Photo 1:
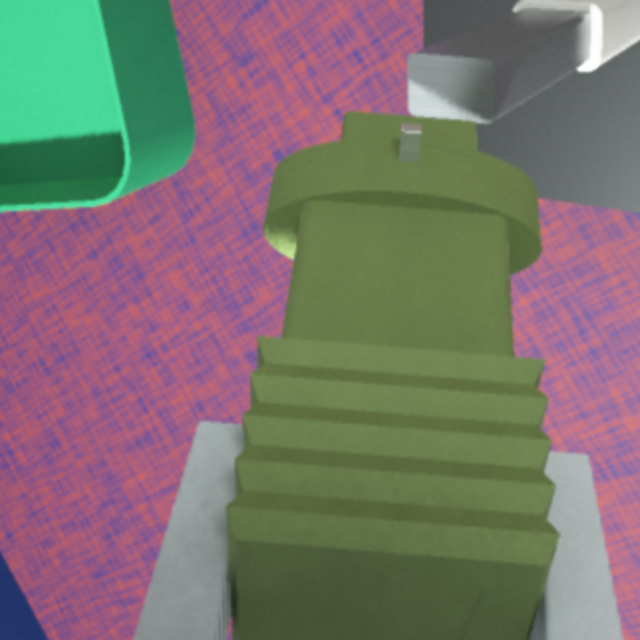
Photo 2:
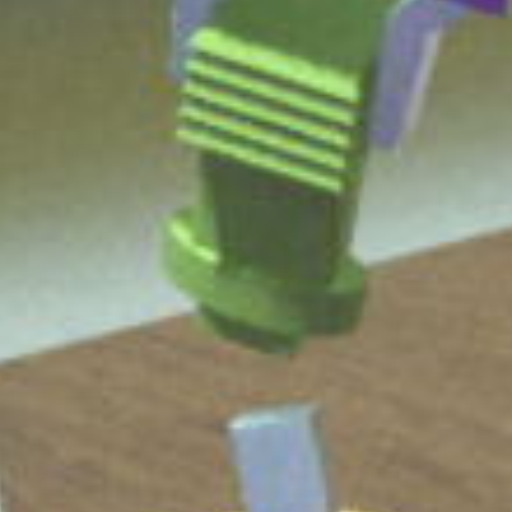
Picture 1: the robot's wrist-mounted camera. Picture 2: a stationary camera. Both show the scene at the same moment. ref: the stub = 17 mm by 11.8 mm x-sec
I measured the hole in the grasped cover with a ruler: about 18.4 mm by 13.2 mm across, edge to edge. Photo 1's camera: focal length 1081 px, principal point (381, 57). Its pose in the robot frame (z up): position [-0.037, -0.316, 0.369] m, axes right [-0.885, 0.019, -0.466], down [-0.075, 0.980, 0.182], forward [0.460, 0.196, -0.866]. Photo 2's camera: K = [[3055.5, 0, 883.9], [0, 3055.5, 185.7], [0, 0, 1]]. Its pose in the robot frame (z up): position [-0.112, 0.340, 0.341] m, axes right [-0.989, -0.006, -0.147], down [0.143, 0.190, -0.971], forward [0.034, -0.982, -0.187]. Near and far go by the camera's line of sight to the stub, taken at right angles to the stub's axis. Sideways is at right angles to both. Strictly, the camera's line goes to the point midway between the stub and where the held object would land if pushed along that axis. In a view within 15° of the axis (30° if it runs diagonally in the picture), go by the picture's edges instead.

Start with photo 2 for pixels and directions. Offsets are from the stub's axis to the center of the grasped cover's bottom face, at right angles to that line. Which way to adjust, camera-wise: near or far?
Far.
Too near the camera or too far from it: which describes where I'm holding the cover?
Too near the camera.
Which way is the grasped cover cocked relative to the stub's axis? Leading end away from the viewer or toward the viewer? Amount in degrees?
31° away
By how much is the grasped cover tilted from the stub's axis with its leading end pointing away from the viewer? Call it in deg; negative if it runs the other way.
31
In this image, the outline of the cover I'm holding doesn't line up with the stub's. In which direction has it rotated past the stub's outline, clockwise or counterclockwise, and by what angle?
Clockwise, 11°.
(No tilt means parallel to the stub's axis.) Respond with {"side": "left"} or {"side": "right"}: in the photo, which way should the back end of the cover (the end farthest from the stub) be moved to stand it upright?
{"side": "left"}
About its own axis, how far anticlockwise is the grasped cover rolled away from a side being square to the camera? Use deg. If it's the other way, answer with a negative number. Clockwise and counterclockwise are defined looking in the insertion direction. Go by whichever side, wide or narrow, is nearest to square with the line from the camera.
-16
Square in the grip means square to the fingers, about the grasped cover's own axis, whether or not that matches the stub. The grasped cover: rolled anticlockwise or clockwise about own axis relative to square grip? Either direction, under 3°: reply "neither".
neither
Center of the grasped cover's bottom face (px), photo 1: (406, 152)
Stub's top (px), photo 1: (450, 88)
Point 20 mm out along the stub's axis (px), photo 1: (400, 113)
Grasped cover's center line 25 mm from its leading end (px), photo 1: (400, 266)
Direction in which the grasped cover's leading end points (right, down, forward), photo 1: [0.05, -0.59, 0.81]
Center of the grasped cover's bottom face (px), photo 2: (257, 323)
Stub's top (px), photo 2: (274, 415)
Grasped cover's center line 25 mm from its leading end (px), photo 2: (272, 228)
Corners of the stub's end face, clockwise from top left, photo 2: (240, 413), (320, 402), (309, 417), (228, 428)
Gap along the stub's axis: 0.0211 m
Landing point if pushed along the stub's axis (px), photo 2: (276, 422)
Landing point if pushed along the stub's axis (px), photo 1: (458, 122)
